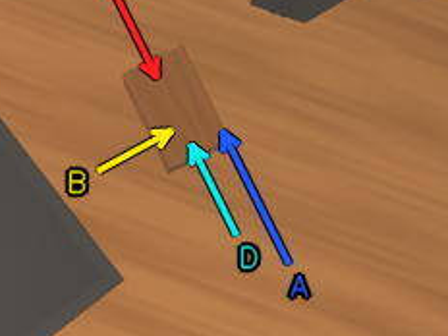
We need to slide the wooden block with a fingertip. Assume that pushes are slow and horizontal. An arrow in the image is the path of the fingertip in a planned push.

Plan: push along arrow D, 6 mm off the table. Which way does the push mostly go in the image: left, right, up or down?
up

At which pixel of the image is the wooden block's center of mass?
[175, 110]

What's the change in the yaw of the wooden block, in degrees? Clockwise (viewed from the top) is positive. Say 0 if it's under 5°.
0
